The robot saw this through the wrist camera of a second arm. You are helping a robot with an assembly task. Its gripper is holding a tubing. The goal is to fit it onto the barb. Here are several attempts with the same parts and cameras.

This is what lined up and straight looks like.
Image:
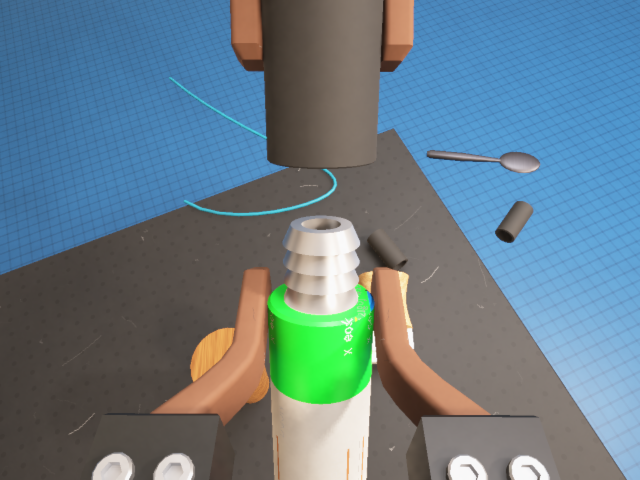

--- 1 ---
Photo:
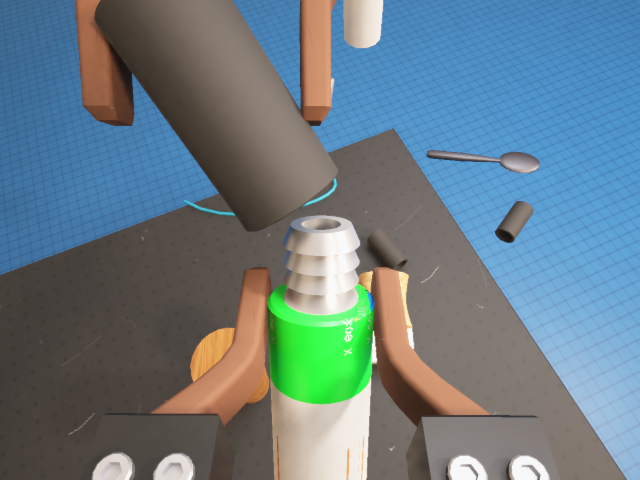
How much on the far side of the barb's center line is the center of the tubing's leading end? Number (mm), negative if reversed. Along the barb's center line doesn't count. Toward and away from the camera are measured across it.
-2.8

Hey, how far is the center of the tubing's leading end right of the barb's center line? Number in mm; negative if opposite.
-5.2
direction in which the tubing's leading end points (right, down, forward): [0.54, 0.80, 0.28]

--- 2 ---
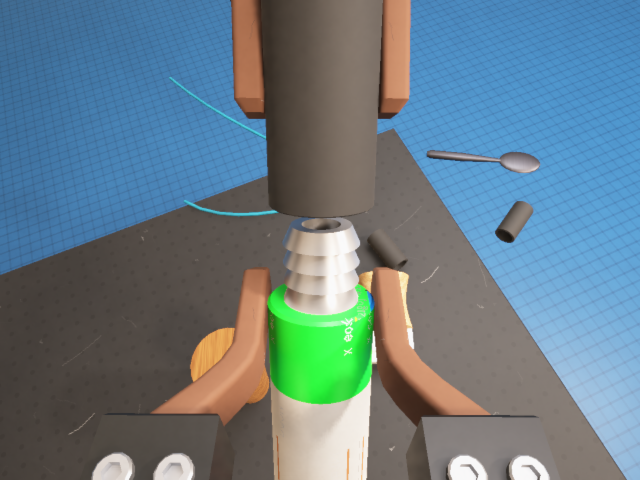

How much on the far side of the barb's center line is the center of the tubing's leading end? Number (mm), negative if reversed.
+0.1

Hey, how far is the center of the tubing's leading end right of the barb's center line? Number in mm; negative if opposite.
0.0

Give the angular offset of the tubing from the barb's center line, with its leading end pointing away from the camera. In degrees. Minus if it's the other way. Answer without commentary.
0
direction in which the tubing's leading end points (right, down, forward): [0.00, 0.95, 0.33]

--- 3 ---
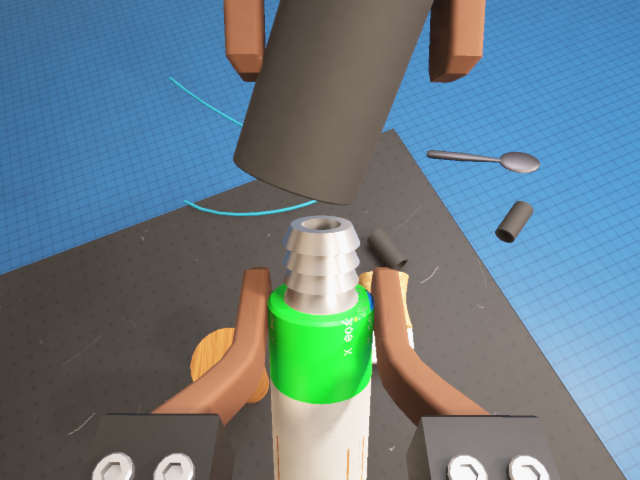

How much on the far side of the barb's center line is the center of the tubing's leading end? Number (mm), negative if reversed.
-12.5

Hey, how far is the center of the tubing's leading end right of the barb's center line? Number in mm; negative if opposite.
-4.5

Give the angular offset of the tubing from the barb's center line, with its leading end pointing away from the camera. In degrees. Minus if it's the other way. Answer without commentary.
-1
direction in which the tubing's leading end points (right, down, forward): [-0.34, 0.90, 0.28]

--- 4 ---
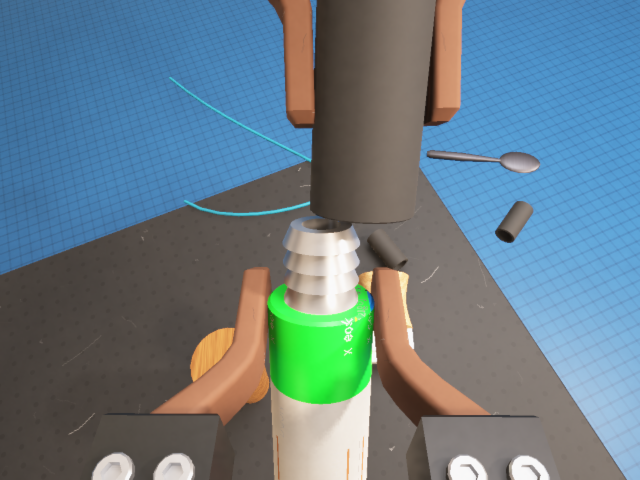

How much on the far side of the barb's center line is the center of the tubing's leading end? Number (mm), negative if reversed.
+0.8

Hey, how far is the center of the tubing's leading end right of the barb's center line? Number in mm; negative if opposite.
+7.5

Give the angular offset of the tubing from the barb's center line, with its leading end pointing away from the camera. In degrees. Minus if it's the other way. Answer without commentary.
-3
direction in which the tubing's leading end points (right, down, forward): [-0.04, 0.96, 0.28]
